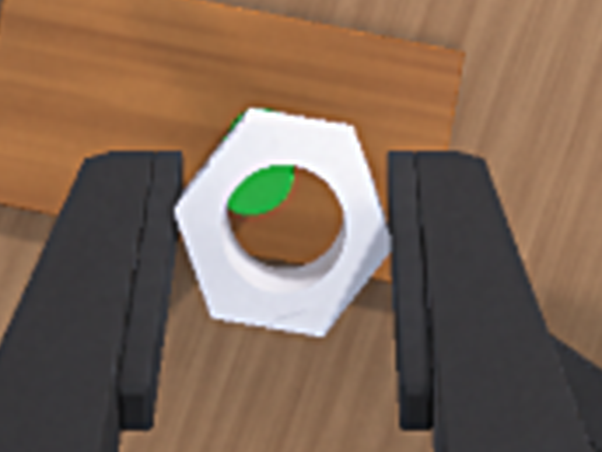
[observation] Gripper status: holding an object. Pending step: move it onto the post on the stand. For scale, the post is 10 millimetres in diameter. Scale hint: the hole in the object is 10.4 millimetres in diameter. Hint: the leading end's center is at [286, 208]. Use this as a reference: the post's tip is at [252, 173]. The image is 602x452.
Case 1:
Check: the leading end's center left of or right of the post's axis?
Right
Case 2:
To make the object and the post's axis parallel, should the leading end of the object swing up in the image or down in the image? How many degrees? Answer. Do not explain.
Down, 3°
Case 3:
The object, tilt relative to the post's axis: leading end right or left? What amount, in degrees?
Right, 1°
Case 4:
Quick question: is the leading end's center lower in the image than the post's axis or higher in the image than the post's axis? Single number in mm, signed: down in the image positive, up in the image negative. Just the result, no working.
-2.2
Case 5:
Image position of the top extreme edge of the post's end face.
[252, 131]
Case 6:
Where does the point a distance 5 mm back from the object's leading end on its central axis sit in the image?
[284, 219]
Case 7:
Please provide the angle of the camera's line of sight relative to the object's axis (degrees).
11°
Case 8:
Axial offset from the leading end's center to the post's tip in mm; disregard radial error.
Unclear when looking along the axis: probably 34 to 53 mm. A side view would help.
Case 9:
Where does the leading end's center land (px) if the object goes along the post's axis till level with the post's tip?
[291, 154]
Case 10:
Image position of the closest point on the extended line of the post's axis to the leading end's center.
[234, 233]
